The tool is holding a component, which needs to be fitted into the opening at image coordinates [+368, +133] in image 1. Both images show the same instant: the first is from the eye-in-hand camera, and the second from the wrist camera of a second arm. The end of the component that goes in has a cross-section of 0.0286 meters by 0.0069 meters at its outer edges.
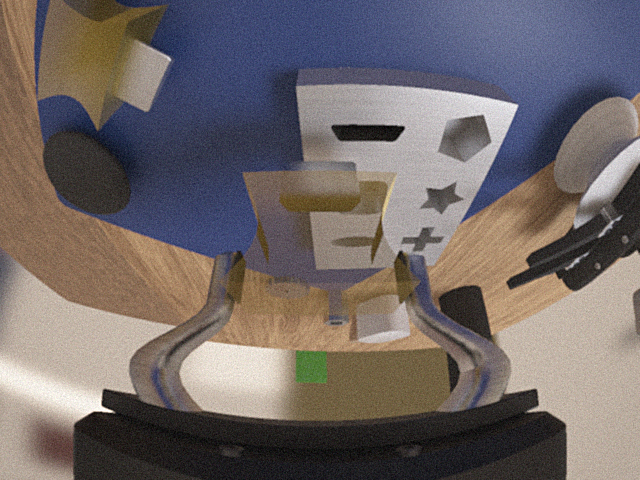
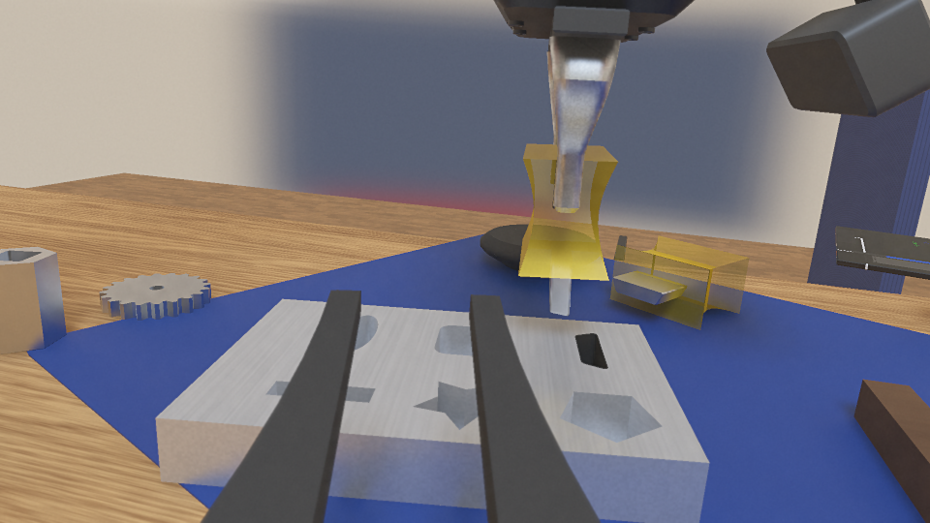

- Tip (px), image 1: [319, 167]
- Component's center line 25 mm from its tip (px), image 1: [319, 216]
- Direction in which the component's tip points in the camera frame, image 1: [0.00, -0.85, 0.52]
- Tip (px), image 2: [558, 302]
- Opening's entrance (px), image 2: [590, 349]
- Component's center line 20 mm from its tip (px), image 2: [561, 250]
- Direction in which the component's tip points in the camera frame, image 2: [-0.02, 0.97, 0.26]
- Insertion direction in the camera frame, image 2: [-0.06, 0.96, 0.26]
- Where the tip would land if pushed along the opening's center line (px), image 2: [556, 325]
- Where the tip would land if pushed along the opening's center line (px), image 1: [319, 153]
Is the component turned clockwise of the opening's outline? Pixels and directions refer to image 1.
Yes.
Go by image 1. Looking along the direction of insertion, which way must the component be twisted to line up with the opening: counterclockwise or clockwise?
counterclockwise
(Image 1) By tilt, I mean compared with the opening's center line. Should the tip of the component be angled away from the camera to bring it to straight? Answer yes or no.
yes
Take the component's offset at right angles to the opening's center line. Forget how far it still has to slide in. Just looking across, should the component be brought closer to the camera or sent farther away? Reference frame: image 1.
closer
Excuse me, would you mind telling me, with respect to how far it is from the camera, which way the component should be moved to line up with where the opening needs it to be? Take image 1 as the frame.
Nearer the camera
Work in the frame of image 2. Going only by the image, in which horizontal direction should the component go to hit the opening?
Rightward
